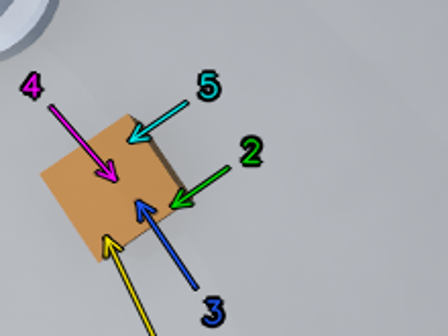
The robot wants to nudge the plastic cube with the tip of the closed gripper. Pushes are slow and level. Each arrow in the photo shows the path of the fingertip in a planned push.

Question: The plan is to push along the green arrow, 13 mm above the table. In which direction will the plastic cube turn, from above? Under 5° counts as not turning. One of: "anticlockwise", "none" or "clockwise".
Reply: clockwise
